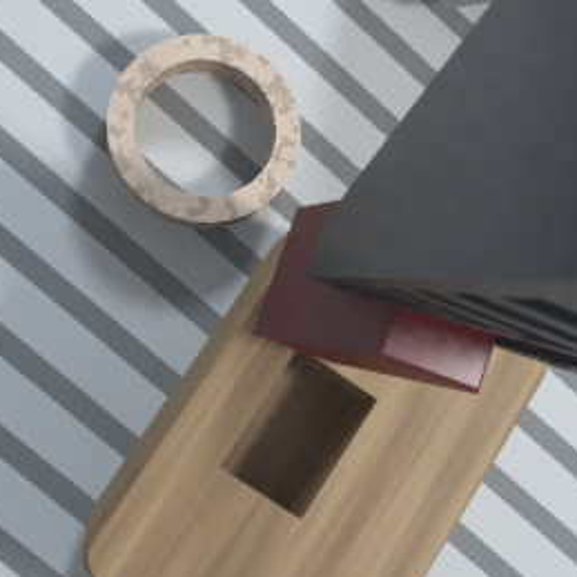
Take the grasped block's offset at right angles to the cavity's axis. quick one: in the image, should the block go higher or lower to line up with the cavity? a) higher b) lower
b
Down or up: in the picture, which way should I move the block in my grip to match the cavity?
down
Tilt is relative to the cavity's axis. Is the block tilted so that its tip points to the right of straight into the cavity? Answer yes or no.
no
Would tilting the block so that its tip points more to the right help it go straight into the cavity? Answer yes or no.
yes
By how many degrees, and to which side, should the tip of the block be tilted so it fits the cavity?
8° to the right
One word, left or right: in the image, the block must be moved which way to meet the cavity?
left
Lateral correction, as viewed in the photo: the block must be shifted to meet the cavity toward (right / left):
Left
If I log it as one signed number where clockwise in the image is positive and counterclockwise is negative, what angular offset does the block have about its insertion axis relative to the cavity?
-15°
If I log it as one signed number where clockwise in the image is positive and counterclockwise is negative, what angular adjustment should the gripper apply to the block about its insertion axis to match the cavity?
15°
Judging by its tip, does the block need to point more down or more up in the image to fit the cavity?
down
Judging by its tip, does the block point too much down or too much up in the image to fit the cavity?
up
